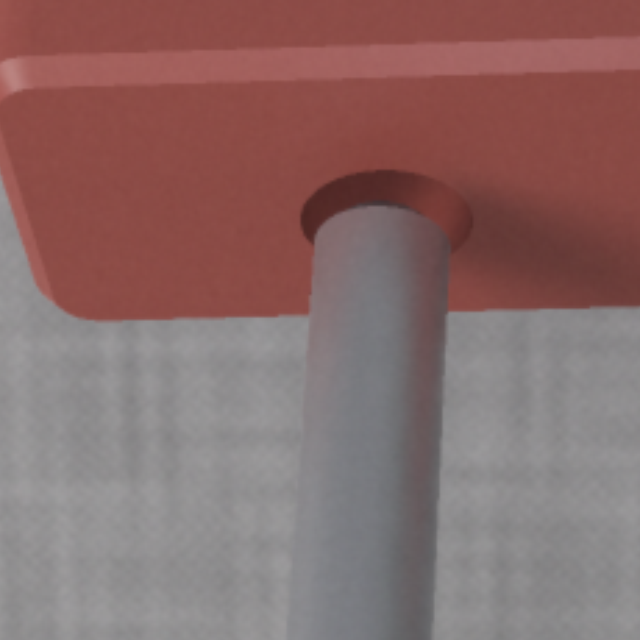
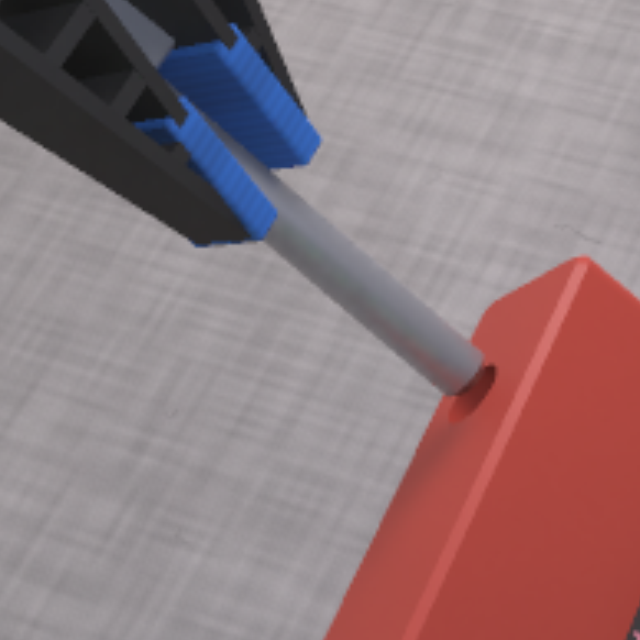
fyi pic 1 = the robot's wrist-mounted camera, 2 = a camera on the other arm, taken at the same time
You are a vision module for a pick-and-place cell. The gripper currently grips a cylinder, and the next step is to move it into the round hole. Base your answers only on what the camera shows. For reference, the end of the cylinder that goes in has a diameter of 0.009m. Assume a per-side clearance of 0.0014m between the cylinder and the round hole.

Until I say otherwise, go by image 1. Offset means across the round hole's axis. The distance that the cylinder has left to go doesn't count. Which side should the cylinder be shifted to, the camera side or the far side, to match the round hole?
The far side, 2.7 mm.
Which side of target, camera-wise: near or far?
Near.
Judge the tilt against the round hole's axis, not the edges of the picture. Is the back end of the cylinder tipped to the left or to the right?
left
